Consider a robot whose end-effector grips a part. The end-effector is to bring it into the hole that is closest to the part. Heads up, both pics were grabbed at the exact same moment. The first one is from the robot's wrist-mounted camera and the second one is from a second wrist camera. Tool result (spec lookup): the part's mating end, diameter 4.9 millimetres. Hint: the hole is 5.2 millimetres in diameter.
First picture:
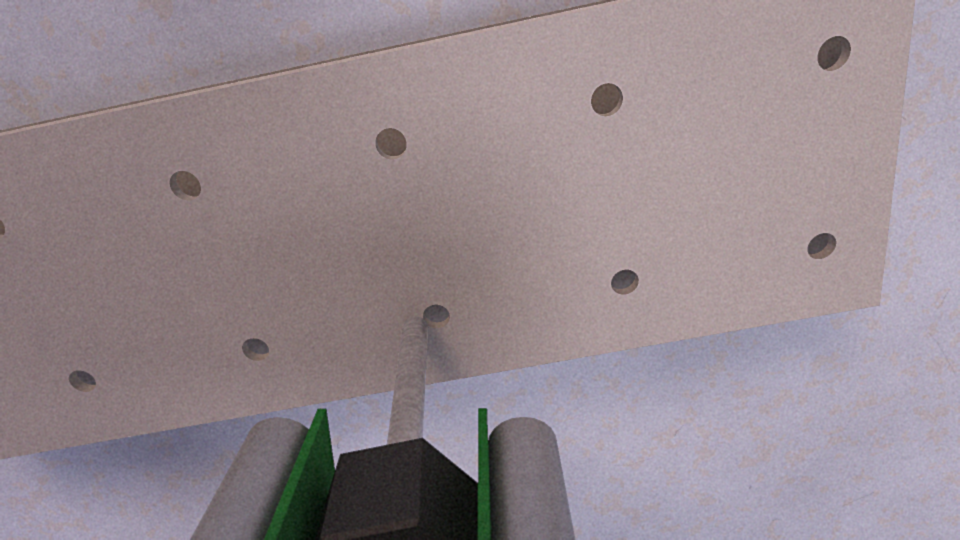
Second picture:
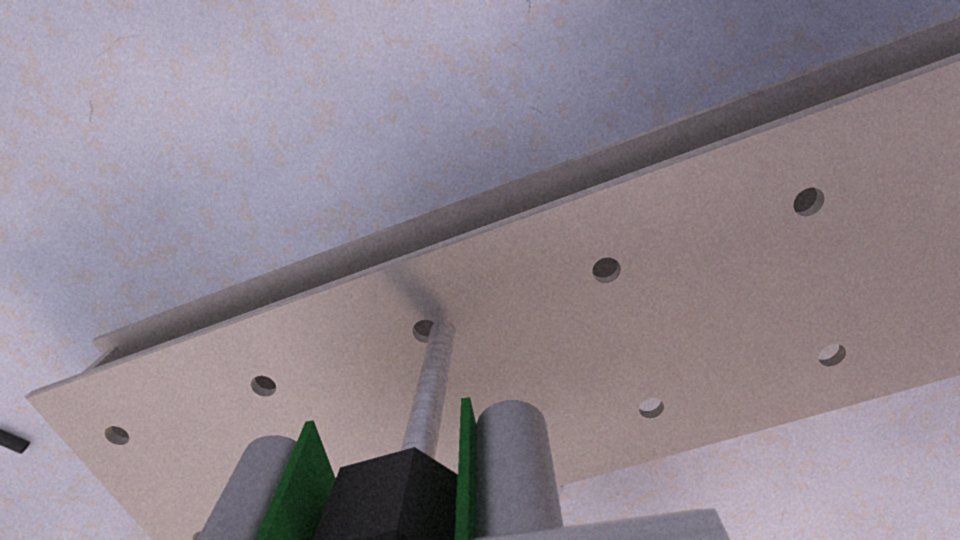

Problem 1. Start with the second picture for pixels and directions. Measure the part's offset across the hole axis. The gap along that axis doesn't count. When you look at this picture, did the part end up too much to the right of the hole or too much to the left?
right
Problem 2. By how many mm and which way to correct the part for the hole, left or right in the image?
3.4 mm left
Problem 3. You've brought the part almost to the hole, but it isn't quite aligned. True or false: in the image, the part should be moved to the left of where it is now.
True
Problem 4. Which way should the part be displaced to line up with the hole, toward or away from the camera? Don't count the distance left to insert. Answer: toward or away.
away
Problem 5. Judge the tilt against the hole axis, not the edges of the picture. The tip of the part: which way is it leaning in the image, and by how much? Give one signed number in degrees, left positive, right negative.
-2°
